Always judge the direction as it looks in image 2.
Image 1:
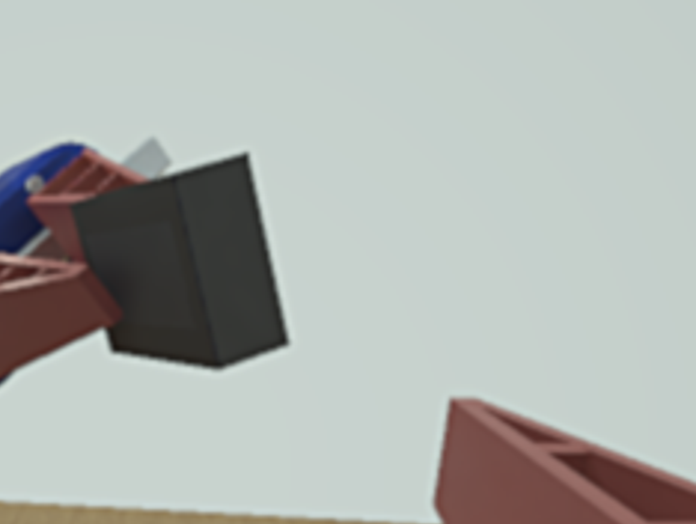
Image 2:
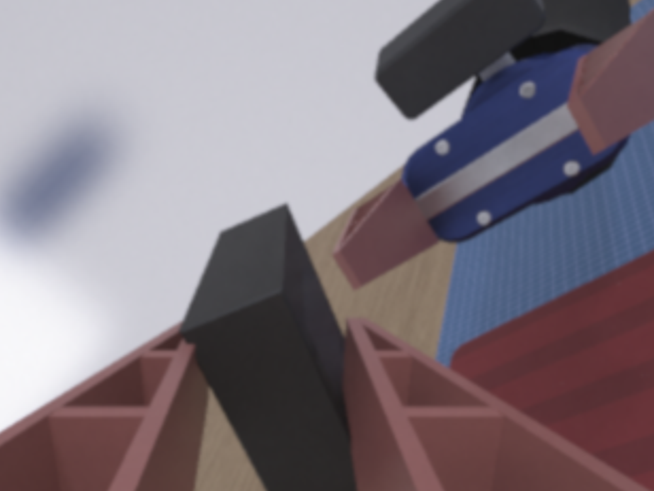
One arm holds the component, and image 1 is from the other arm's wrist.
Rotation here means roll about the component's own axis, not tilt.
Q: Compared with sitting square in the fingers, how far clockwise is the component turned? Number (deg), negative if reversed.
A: -24

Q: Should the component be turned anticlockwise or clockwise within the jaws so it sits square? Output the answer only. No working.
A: Clockwise
